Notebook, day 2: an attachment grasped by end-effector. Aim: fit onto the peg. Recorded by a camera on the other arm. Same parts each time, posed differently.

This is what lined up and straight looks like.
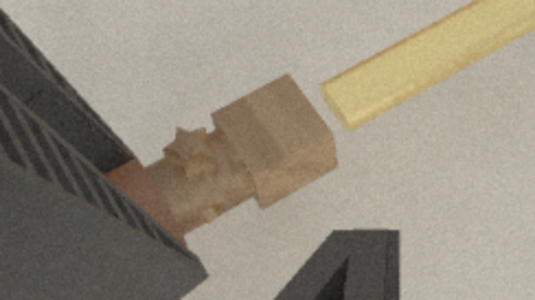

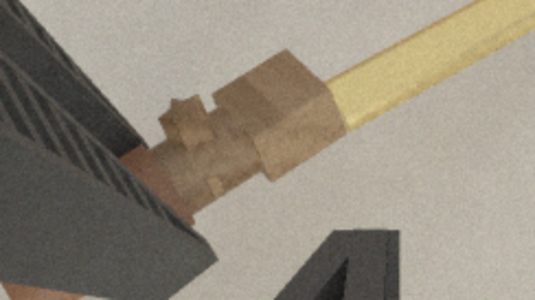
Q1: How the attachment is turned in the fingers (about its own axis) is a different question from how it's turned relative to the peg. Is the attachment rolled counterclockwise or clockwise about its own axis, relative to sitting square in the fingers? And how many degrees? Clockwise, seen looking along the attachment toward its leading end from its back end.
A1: 15° counterclockwise
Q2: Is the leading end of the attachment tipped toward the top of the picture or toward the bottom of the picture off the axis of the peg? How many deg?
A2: 4° up
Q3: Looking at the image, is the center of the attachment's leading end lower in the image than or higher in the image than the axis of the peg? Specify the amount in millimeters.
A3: 5.2 mm higher
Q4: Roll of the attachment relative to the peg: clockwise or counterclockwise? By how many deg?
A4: 16° counterclockwise

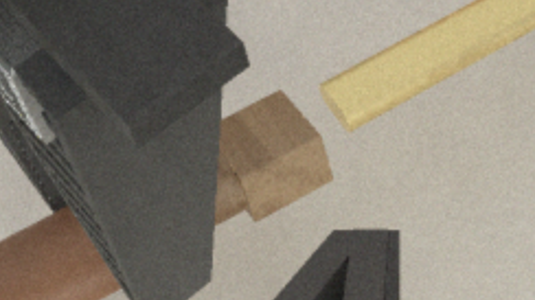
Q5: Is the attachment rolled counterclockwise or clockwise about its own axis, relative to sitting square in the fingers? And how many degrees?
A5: 15° counterclockwise
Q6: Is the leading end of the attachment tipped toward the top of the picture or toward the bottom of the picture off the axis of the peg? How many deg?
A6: 1° down
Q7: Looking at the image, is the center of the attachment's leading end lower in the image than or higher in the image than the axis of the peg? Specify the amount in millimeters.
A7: 2.0 mm lower
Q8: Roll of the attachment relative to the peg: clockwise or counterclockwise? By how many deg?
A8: 14° counterclockwise

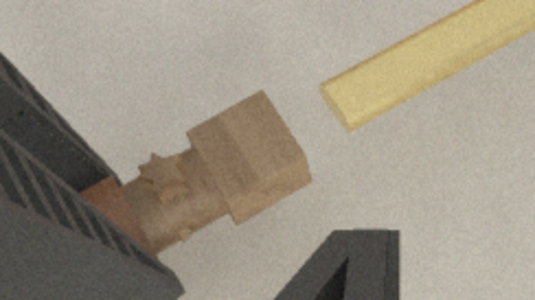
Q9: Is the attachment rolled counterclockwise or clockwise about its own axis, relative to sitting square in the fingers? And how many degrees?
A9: 6° clockwise
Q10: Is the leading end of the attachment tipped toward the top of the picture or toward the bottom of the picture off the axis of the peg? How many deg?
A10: 1° up
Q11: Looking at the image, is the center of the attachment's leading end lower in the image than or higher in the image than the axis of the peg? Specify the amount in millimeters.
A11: 0.3 mm lower
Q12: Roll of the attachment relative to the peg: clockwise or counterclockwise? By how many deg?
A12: 6° clockwise
